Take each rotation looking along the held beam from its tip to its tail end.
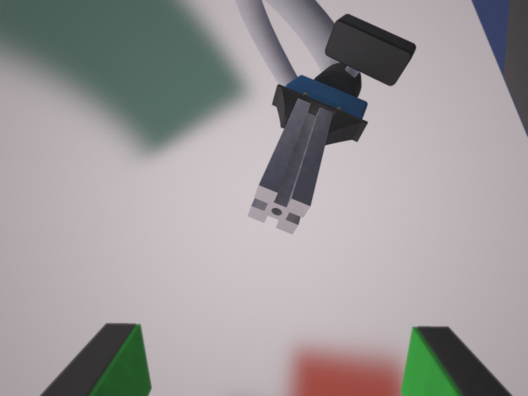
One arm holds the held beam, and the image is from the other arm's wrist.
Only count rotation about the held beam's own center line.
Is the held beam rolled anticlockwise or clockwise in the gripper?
Clockwise
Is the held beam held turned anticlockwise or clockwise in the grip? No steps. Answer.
Clockwise
